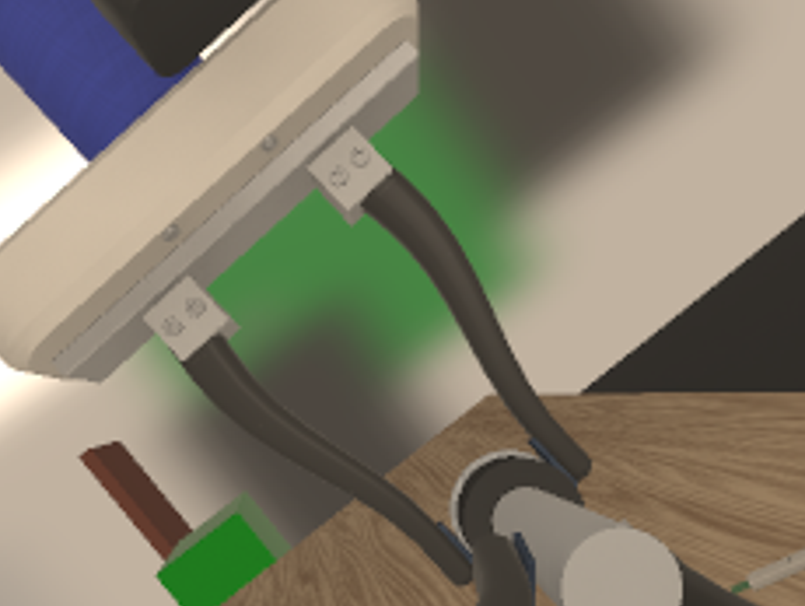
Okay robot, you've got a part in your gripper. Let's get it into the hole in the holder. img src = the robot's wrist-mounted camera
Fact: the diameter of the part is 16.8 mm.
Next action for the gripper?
It's lined up and straight, so slide it straight in.
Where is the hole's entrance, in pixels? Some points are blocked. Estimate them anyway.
(525, 520)
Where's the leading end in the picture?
(526, 521)
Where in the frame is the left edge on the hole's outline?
(490, 520)
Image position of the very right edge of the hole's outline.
(559, 520)
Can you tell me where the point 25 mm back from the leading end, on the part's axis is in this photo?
(545, 534)
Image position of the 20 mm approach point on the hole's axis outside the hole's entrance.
(539, 530)
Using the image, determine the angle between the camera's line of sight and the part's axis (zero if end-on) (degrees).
11
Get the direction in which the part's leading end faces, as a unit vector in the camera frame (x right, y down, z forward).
[0.01, 0.02, 1.00]
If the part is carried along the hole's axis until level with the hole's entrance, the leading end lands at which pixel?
(525, 520)
